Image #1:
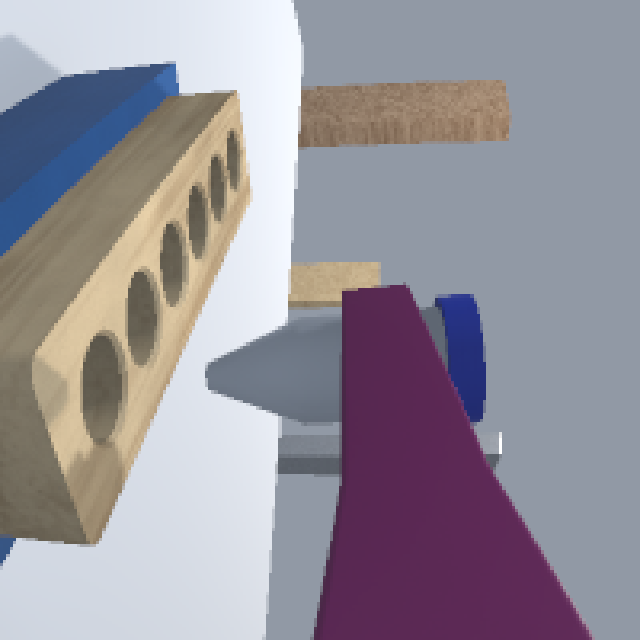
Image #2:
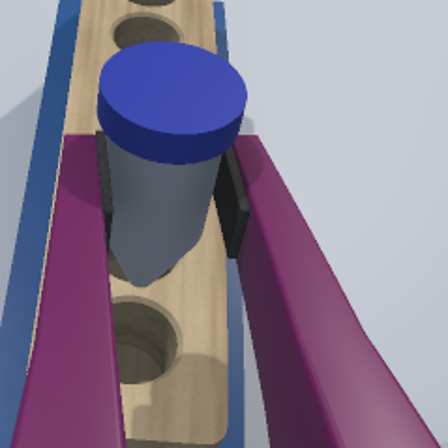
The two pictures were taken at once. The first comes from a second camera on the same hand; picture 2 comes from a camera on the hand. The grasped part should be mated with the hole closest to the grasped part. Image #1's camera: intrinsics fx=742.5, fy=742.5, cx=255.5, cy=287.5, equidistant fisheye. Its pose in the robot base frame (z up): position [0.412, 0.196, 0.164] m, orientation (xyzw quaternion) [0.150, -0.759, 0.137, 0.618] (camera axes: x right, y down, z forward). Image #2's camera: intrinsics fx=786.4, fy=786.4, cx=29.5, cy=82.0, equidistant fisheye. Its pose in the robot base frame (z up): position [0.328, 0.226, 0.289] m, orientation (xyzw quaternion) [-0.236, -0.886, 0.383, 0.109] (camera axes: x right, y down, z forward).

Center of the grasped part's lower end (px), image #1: (208, 376)
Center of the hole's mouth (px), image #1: (106, 389)
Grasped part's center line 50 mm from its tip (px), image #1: (416, 363)
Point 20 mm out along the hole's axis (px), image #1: (183, 390)
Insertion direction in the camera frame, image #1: [-0.98, 0.02, 0.20]
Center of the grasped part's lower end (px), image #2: (140, 278)
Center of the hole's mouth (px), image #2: (131, 339)
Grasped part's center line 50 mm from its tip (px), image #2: (165, 135)
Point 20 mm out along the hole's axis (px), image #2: (139, 304)
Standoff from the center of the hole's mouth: 25.3 mm
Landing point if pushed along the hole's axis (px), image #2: (129, 325)
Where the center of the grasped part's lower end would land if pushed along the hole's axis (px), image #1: (111, 375)

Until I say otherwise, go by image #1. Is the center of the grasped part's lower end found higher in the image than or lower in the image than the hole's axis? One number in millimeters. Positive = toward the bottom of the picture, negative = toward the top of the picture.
-3.4

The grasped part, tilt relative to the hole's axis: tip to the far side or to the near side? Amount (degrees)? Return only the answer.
Near side, 3.7°

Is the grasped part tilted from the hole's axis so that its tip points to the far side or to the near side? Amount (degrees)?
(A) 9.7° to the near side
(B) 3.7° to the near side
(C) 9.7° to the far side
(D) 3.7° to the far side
B

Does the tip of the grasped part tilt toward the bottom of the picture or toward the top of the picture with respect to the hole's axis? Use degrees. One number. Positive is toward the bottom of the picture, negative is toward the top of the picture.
3.5

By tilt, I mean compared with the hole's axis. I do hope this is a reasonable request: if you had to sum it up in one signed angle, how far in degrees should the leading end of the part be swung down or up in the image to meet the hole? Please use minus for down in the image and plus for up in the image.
+3.5°

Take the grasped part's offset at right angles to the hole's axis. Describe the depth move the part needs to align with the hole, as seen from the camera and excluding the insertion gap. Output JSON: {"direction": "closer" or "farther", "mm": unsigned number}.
{"direction": "closer", "mm": 3.3}

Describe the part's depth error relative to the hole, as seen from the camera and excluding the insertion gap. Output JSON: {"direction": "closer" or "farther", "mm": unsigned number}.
{"direction": "farther", "mm": 3.3}

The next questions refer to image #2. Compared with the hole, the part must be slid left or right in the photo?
Right

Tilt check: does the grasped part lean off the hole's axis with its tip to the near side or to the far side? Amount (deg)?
Near side, 4.9°
